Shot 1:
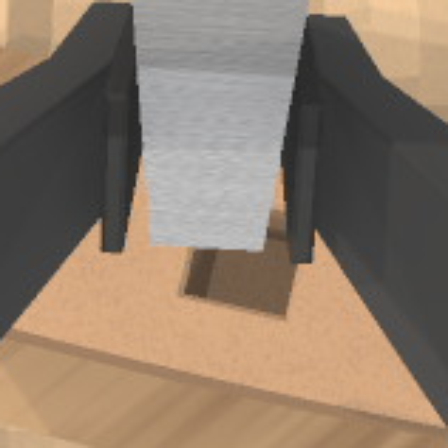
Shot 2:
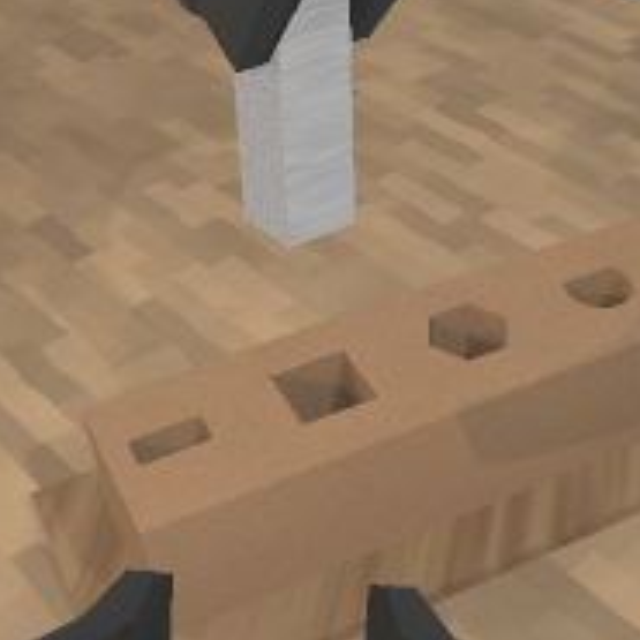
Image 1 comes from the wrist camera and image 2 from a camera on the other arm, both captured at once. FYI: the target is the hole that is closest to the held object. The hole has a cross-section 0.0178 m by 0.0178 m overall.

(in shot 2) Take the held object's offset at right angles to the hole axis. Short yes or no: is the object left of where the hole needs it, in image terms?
Yes

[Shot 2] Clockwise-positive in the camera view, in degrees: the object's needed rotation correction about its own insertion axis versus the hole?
11.1°

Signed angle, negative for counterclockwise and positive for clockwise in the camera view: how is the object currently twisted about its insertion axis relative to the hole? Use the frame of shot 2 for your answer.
-11.1°

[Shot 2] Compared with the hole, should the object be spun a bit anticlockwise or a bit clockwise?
clockwise

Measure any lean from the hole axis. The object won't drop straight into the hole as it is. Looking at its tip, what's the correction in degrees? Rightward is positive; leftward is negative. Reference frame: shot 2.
+1.9°

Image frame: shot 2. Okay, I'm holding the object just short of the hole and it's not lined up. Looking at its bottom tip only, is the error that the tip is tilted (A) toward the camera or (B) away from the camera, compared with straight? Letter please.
A

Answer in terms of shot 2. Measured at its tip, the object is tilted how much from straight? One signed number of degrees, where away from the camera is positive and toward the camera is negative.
-8.0°

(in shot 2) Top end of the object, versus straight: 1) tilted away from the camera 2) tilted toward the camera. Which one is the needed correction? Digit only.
2
